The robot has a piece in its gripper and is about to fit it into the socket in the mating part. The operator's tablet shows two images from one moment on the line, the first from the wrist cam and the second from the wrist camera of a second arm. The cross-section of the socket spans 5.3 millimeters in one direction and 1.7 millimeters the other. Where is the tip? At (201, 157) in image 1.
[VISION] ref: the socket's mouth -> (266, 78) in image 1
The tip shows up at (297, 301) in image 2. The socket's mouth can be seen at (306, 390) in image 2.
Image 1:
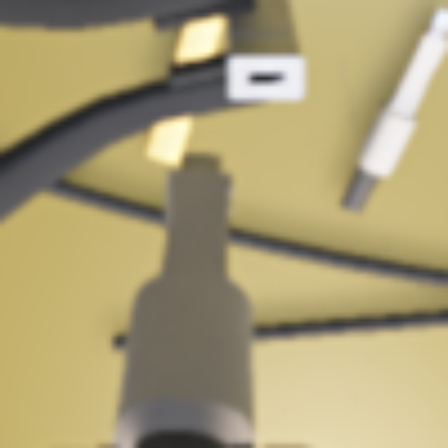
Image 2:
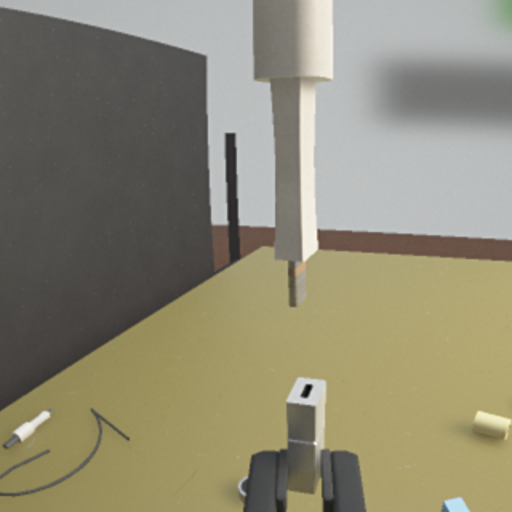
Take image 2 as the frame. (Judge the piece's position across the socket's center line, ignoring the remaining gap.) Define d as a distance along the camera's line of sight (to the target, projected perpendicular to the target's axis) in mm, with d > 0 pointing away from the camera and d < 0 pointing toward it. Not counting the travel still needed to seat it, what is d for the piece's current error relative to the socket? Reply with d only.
-8.6
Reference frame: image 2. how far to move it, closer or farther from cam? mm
farther, 8.6 mm
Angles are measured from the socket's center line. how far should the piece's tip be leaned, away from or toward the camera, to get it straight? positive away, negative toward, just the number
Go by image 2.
-2°
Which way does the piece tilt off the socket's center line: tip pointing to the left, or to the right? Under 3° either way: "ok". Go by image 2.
ok
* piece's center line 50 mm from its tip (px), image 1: (184, 426)
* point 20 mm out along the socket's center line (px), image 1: (275, 146)
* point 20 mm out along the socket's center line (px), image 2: (307, 294)
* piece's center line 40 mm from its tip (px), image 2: (293, 39)
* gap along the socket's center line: 22.0 mm
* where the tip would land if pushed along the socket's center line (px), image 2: (297, 416)
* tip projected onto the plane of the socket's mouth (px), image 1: (199, 81)
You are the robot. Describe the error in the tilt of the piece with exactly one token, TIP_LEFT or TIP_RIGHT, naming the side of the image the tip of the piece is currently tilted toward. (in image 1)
TIP_RIGHT
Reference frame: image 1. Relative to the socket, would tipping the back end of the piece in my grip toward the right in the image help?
Yes
